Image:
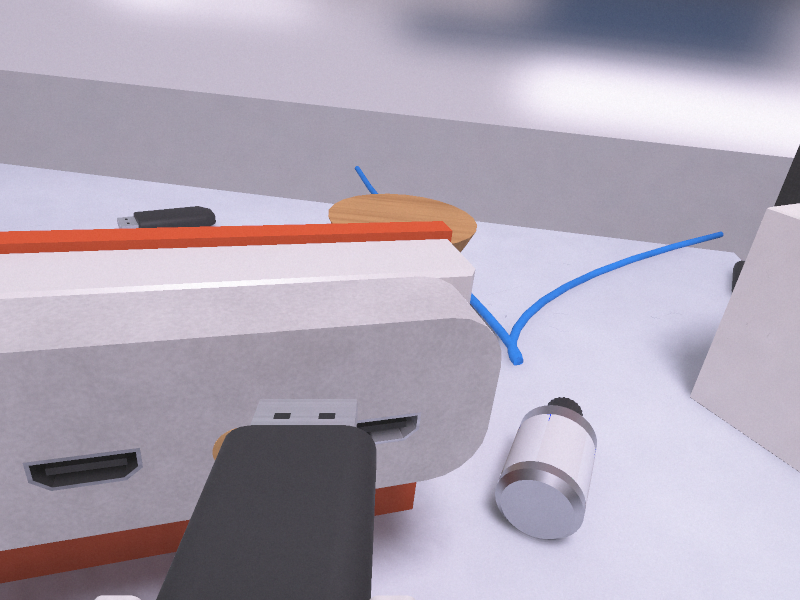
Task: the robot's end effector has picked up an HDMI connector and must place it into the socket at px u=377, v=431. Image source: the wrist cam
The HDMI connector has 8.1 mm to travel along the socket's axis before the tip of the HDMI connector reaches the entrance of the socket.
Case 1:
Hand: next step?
Swing the HDMI connector's back end 15.3° right and 8.5° farther from the camera, pivoting on its tip. Roll it 4.5° clockwise, as seen from its back end. Shift the HDMI connector 0.9 cm right and 1.6 cm farther from the camera. Then slide it straight in.
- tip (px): (309, 411)
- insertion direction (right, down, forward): [-0.29, -0.47, 0.83]
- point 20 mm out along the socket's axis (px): (413, 521)
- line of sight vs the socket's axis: 44.4°
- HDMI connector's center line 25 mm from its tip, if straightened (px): (347, 556)
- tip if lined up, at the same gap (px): (390, 463)
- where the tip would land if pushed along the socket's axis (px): (301, 378)
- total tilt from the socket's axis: 17.4°
